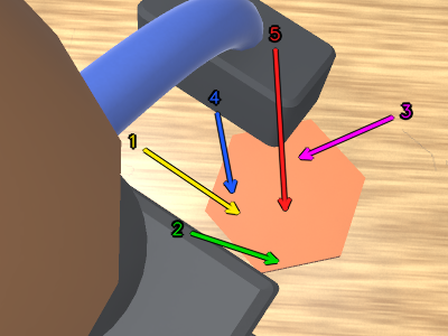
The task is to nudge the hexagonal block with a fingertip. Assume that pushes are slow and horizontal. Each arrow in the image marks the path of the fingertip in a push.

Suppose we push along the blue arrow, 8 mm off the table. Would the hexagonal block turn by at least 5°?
Yes

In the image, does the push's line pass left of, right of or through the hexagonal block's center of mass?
Left of it

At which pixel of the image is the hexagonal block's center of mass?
[286, 196]

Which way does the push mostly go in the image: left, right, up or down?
down
